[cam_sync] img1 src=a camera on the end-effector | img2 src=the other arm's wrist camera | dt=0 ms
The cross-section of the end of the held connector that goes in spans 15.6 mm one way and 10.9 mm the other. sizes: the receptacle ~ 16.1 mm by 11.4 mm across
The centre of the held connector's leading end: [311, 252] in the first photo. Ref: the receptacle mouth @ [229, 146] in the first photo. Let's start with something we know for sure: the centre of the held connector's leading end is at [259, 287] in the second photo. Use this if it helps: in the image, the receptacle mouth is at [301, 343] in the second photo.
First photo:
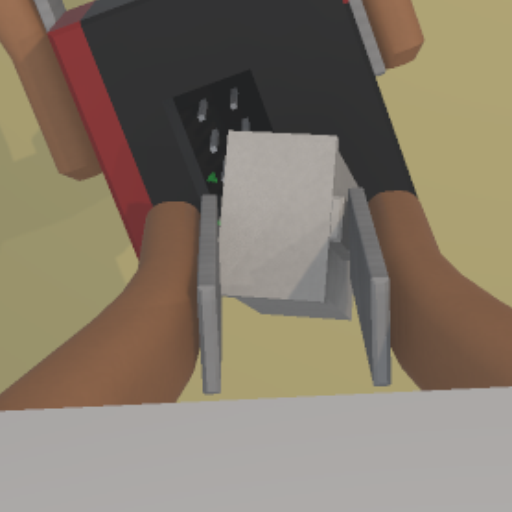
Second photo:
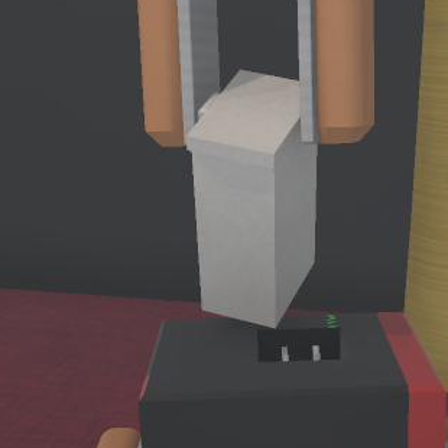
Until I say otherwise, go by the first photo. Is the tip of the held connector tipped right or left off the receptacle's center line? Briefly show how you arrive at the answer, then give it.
Tip at [311, 252]
20 mm back along its center line: [287, 227]
If it were straight, that would be at [318, 308]
The difference has a component of 27.8 px left
At about 9.27 px/mm, that's 27.8 / 9.27 = 3.0 mm
Its rear end leans asin(3.0 / 20) = 9° that way, so its tip points right
Final answer: Right

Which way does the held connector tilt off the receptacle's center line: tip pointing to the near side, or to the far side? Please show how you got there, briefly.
Tip at [311, 252]
20 mm back along its center line: [287, 227]
If it were straight, that would be at [318, 308]
The difference has a component of 75.6 px to the near side
At about 8.87 px/mm, that's 75.6 / 8.87 = 8.5 mm
Its rear end leans asin(8.5 / 20) = 25° that way, so its tip points to the far side
Final answer: Far side

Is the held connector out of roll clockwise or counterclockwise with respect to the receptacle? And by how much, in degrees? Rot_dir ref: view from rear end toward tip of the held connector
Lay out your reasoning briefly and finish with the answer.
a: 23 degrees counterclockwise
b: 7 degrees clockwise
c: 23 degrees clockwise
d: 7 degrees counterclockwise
Across its tip, its midline runs from [306, 317] to [316, 189]
Matched to the receptacle, that would run from [331, 314] to [291, 192]
So it's rolled about 23° clockwise
Final answer: c

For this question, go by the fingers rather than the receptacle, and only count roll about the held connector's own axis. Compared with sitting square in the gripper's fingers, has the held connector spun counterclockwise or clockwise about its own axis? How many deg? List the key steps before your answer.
Across its tip, its midline runs from [306, 317] to [316, 189]
Square in the fingers, that would run from [315, 317] to [307, 189]
So it's rolled about 8° clockwise
Final answer: Clockwise, 8 degrees

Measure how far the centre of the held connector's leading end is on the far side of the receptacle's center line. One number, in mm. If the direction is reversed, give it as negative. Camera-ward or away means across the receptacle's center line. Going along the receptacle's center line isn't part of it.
12.5
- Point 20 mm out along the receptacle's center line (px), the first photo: [226, 188]
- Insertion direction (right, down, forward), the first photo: [0.01, -0.25, 0.97]
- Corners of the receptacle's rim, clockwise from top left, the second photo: [257, 330], [340, 327], [349, 359], [257, 362]
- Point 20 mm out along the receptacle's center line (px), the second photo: [297, 190]
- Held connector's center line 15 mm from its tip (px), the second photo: [257, 199]
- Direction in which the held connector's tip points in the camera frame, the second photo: [0.01, 0.71, 0.70]
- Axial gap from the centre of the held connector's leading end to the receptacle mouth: 4.6 mm
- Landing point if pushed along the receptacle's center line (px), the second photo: [260, 318]
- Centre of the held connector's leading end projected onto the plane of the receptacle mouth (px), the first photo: [310, 241]
